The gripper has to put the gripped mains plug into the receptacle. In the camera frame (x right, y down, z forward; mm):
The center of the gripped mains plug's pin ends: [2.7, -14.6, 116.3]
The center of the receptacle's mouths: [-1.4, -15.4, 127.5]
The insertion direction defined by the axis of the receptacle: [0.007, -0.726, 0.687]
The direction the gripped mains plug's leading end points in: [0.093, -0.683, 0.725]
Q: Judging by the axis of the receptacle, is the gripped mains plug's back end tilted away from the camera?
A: no

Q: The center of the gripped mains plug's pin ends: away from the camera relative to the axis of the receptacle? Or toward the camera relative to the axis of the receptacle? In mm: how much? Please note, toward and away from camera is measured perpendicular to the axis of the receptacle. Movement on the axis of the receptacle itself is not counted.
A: toward, 8 mm

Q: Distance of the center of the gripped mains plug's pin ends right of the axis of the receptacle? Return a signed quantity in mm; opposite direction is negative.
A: 4

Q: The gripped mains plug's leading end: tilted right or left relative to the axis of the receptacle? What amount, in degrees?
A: right, 5°
